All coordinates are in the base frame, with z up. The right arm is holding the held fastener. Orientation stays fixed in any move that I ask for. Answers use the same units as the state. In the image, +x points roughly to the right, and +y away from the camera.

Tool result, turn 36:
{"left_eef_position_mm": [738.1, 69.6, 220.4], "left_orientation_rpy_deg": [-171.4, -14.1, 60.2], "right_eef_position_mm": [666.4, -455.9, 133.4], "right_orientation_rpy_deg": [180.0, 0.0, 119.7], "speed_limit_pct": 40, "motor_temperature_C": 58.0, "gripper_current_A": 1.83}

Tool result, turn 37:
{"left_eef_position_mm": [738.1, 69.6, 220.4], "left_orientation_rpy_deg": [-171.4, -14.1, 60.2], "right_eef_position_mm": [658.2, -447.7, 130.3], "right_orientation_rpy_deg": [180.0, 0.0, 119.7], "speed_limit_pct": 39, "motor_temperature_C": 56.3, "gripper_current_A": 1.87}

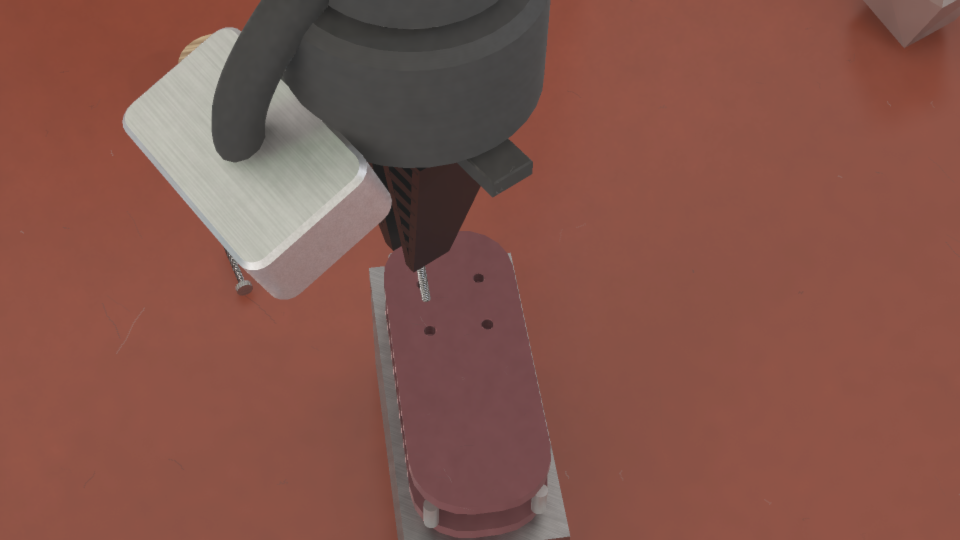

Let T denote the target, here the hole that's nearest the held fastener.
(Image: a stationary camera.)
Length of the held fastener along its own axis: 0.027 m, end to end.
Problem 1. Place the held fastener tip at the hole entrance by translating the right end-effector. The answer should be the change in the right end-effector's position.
[1.0, -0.7, -17.7]

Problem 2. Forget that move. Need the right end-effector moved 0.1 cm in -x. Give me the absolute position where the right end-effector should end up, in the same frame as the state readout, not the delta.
[657.2, -447.7, 130.3]

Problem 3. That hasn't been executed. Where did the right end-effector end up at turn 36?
[666.4, -455.9, 133.4]

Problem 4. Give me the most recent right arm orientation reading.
[180.0, 0.0, 119.7]

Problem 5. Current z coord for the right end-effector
130.3 mm
